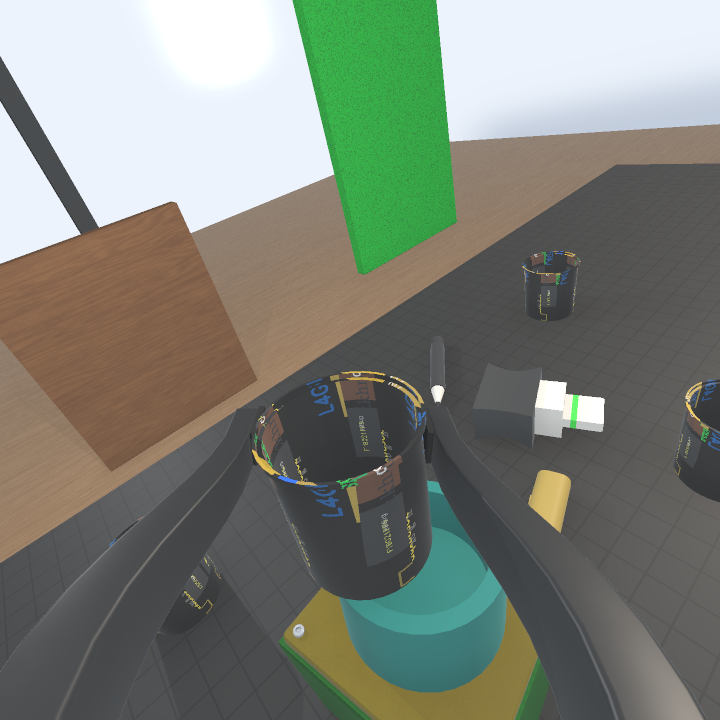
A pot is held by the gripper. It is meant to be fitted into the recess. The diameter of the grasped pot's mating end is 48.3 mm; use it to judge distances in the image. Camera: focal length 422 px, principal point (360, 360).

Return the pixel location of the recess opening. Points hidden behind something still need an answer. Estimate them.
(416, 543)
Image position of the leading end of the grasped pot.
(367, 535)
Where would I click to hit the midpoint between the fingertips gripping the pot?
(342, 420)
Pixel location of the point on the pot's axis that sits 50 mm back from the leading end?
(341, 432)
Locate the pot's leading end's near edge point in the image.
(372, 599)
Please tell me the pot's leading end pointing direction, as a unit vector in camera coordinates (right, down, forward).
[0.17, 0.85, 0.49]
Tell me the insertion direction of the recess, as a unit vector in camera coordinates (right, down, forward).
[0.13, 0.87, 0.47]
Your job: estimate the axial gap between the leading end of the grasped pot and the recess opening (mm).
7.4 mm
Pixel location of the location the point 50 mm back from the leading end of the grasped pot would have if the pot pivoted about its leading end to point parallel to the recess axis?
(347, 429)
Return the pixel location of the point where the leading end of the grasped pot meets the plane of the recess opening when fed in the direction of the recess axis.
(369, 549)
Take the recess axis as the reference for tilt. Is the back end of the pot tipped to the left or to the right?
left
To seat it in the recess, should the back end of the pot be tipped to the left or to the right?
right
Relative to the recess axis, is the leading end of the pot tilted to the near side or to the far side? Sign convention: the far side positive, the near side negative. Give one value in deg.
+2
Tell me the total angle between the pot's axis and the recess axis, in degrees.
3 deg
